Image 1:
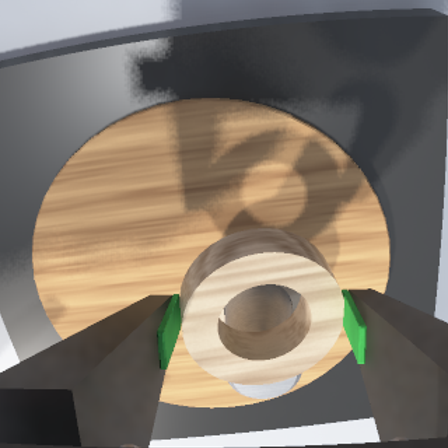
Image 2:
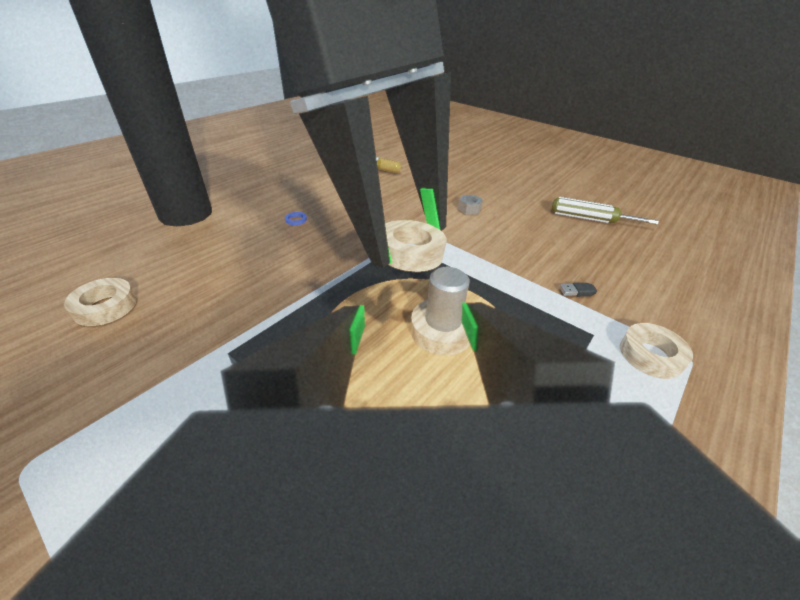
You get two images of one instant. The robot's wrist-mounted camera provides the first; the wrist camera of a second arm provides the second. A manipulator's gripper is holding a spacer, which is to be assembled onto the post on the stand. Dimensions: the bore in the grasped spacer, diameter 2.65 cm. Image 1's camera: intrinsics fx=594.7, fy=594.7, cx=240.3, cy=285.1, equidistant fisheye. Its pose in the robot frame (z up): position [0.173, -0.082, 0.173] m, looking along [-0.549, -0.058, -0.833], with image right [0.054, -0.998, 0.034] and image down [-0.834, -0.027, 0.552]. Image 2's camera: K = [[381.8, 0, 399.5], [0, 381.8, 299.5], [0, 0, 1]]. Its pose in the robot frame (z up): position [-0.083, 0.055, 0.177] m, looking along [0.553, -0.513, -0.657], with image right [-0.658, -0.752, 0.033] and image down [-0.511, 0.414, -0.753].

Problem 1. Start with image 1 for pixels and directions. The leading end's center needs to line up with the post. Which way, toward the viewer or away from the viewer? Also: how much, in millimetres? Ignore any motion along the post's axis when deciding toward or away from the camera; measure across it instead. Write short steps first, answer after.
Image 1: leading end at (257, 296), post at (264, 375)
Image 2: leading end at (409, 253), post at (450, 276)
Let g be the gap along the axis, d the offset away from image 1's camera, and s the offset to the right in image 1
s ≈ 0.2 mm
In image 1 it looks -23.3 mm out along the axis: 0.67 g + 0.74 d = -23.3
In image 2 it looks 12.0 mm out along the axis: 0.8 g - 0.29 d + 0.52 s = 12.0
Solving: g = 2.6 mm, d = -33.8 mm
=> Away, 33.8 mm
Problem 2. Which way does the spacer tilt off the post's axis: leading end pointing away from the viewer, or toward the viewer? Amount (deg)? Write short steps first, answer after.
Leading end at (257, 296)
10 mm back along its center line: (262, 316)
If it were straight, that would be at (259, 316)
The difference has a component of 0.3 px away from the viewer
At about 2.85 px/mm, that's 0.3 / 2.85 = 0.1 mm
Its rear end leans asin(0.1 / 10) = 1° that way, so its leading end points toward the viewer
=> Toward, 1°
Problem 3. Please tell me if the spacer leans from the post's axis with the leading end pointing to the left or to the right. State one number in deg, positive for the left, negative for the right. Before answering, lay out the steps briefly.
Leading end at (257, 296)
10 mm back along its center line: (262, 316)
If it were straight, that would be at (259, 316)
The difference has a component of 3.6 px to the right
At about 3.55 px/mm, that's 3.6 / 3.55 = 1.0 mm
Its rear end leans asin(1.0 / 10) = 6° that way, so its leading end points to the left
=> 6
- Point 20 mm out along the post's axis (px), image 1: (268, 418)
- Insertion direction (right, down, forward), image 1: [-0.03, -0.55, 0.83]
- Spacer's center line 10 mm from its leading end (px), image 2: (411, 240)
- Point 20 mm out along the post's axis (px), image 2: (453, 250)
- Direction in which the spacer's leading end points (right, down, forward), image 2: [-0.11, 0.79, 0.60]
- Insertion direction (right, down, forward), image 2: [-0.03, 0.75, 0.66]
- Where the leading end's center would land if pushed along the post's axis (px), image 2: (409, 256)
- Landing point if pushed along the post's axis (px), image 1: (256, 291)
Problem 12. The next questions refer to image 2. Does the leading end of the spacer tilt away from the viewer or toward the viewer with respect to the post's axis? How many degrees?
Toward, 5°
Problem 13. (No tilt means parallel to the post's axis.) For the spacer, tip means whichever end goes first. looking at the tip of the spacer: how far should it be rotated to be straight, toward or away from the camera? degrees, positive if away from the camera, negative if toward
+5°
